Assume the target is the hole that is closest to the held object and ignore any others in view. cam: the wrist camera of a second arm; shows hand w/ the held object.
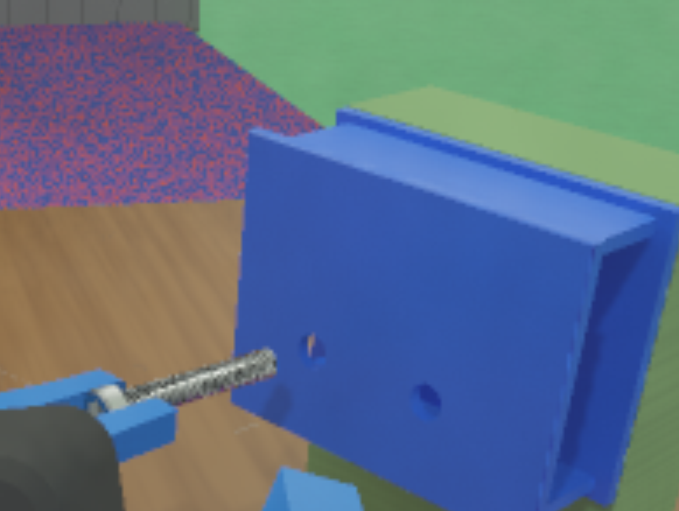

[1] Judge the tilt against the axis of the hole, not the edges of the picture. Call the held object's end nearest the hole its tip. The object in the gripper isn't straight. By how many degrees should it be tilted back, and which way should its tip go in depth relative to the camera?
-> 4°, tip away from the camera

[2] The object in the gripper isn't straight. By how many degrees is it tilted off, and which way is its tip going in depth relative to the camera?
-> 4°, tip toward the camera

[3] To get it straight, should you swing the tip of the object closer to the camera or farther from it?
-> farther

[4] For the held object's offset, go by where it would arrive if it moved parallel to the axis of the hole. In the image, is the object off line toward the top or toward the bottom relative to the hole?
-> Toward the top

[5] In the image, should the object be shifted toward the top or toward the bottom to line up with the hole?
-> Toward the bottom

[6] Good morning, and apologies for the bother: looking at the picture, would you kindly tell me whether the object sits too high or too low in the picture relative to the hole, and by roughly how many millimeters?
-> Too high, by 1 mm

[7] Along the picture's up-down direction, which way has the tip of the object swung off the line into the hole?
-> Downward

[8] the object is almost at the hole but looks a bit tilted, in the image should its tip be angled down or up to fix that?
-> its tip should be angled up.
